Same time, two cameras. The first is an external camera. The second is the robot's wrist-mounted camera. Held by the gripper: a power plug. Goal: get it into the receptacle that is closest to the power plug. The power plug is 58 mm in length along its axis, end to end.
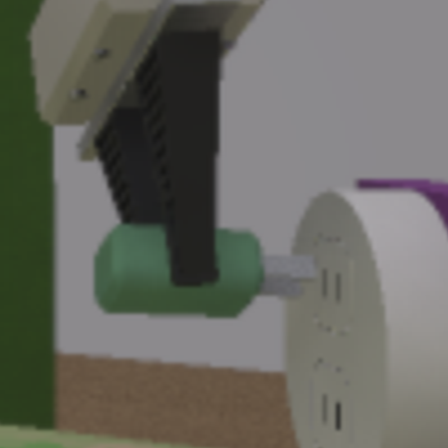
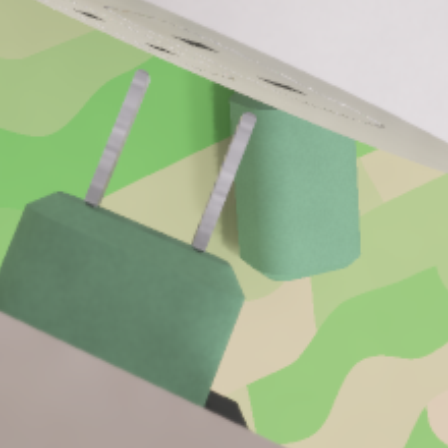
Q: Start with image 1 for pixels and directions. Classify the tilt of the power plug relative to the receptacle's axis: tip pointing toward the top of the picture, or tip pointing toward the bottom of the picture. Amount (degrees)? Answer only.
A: 4 degrees down
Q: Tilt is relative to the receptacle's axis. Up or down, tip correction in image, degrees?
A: Up 4°
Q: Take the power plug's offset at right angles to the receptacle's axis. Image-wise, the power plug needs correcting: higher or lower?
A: Lower
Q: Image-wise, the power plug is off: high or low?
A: High
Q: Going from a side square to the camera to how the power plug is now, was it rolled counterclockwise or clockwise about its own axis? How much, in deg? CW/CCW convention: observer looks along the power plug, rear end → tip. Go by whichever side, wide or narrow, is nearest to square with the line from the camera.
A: Hard to tell from this view: somewhere between 9 degrees counterclockwise and 50 degrees counterclockwise. I'd look again from closer, or from another side.
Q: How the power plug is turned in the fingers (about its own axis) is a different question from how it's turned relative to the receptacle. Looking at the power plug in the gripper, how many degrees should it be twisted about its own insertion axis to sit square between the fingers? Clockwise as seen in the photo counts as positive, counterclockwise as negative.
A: 9°
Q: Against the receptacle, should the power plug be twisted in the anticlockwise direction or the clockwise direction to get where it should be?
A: clockwise
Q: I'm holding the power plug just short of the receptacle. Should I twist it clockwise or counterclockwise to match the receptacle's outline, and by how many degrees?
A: Clockwise, 29 degrees.
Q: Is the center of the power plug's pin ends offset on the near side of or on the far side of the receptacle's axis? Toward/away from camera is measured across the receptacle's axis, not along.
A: far side
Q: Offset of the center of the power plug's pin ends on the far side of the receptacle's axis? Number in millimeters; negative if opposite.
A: 4.4
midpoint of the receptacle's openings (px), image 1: (331, 285)
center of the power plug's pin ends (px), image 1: (307, 277)
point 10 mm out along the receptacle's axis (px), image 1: (296, 286)
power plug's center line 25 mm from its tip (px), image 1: (220, 273)
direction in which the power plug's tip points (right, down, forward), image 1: [0.99, 0.04, 0.17]
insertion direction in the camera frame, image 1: [0.99, -0.02, 0.16]
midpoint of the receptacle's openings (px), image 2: (239, 65)
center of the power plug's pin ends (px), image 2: (196, 93)
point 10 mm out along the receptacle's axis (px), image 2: (205, 143)
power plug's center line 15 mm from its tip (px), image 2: (147, 217)
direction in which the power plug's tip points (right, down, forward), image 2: [0.38, -0.92, 0.11]
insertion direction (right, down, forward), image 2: [0.41, -0.91, 0.05]
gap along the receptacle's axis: 5.1 mm
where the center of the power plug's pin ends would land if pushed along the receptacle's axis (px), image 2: (215, 52)
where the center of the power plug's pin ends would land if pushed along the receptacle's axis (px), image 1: (325, 276)
